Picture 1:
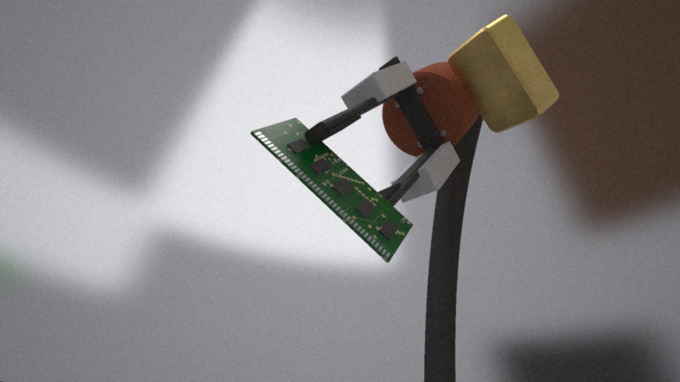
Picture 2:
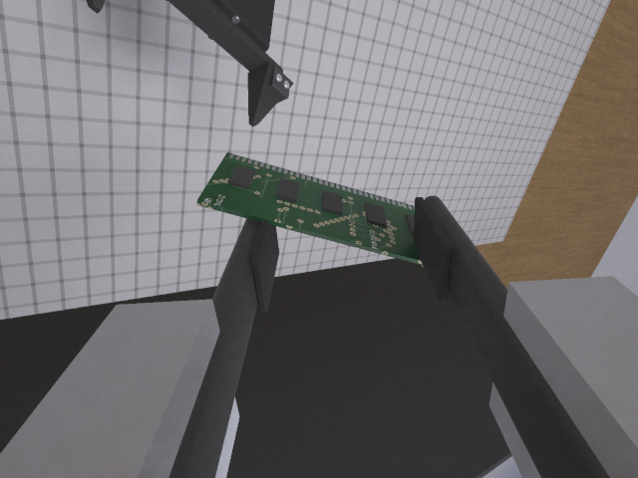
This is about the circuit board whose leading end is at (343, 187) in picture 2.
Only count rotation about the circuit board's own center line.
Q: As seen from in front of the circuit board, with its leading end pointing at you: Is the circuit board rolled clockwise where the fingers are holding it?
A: no

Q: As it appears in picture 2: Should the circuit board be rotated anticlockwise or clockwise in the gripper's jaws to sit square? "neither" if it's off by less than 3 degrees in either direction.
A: anticlockwise

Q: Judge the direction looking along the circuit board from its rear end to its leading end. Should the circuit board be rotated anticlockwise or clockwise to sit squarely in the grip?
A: anticlockwise
